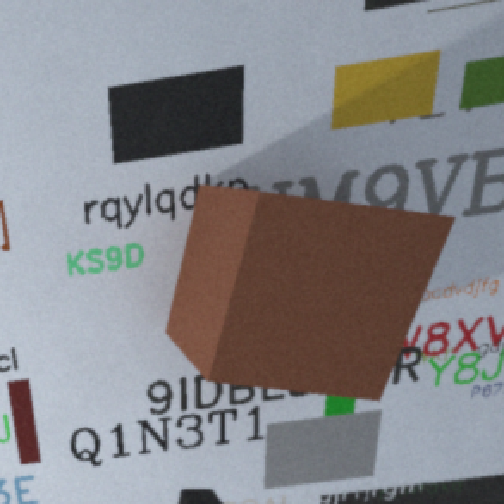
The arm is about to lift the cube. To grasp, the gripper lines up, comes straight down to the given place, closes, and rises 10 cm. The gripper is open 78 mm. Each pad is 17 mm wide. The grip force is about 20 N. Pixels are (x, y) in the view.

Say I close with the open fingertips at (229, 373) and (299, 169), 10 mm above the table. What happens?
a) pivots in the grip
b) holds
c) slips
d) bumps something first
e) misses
b
